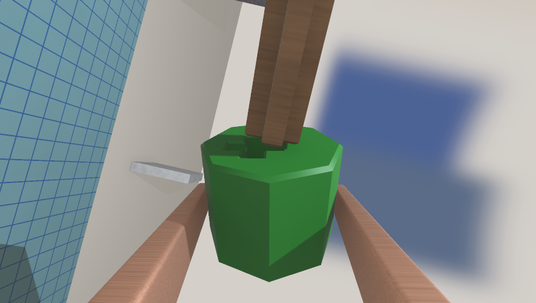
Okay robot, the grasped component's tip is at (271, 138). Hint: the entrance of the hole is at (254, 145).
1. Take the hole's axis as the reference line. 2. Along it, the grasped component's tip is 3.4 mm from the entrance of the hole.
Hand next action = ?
Swing the grasped component's tail end 11 degrees to the left and 2 degrees toward the viewer, pivoting on its tip. Move the grasped component 7 mm to the left. Then slide it straight in.
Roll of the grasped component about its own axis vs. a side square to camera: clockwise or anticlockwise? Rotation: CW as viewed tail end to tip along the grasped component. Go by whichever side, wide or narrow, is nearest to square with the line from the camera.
anticlockwise
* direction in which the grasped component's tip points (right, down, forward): [-0.18, 0.91, 0.37]
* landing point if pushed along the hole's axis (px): (271, 145)
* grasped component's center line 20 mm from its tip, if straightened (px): (271, 88)
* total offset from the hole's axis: 7 mm
